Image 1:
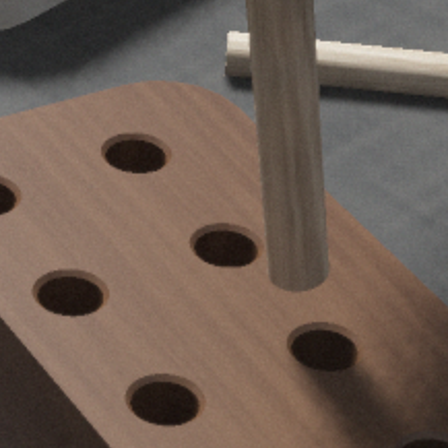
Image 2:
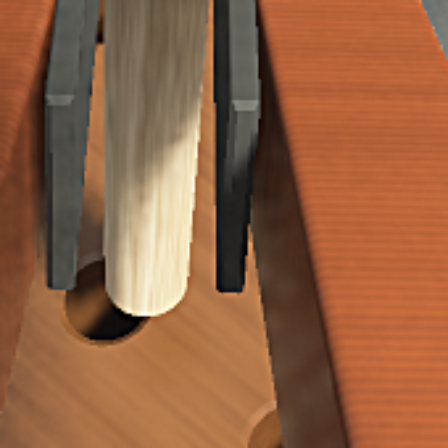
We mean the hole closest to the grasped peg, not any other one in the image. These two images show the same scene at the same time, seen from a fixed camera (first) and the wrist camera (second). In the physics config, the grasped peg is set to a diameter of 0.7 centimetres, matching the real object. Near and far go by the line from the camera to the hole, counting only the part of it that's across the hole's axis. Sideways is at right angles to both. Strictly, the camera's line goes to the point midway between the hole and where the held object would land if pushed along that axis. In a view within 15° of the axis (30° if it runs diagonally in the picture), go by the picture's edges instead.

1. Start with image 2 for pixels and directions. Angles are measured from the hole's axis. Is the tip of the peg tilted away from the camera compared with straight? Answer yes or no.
no

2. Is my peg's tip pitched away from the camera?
No.

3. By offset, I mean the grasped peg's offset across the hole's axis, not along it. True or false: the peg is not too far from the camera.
True

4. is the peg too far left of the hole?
no

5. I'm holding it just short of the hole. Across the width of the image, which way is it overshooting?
To the right.

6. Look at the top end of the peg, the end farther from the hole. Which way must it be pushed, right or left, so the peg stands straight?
Left

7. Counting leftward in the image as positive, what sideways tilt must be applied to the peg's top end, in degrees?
9°
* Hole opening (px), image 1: (325, 346)
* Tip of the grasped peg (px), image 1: (298, 271)
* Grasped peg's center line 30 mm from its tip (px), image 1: (283, 57)
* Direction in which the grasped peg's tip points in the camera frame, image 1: [0.07, 0.72, 0.69]
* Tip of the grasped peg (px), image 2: (146, 278)
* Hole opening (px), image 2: (106, 296)
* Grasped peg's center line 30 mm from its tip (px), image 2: (153, 74)
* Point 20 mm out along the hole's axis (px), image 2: (71, 205)
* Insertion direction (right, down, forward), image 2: [0.05, 0.58, 0.82]
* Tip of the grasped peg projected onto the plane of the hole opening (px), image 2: (157, 312)
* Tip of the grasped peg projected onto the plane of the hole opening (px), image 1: (291, 327)
